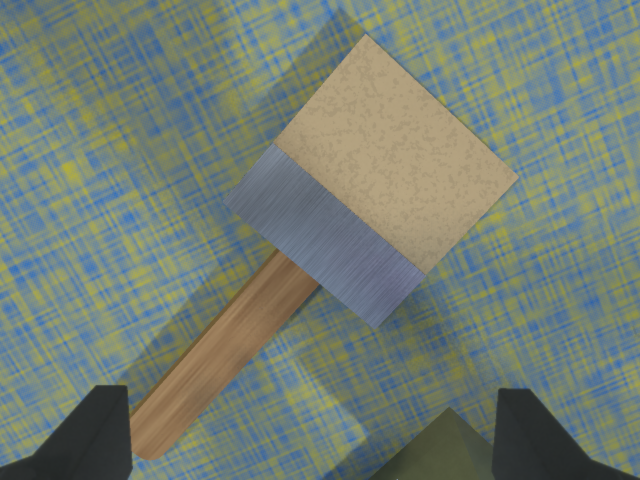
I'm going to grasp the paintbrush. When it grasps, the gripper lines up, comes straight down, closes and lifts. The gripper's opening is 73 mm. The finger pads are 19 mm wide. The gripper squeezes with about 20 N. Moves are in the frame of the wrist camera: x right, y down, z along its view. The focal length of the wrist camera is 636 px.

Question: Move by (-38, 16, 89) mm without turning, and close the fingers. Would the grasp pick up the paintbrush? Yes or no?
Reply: No

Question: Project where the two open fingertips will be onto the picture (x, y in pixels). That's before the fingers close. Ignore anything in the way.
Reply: (96, 398) and (311, 400)

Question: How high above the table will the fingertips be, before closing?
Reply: 23 mm
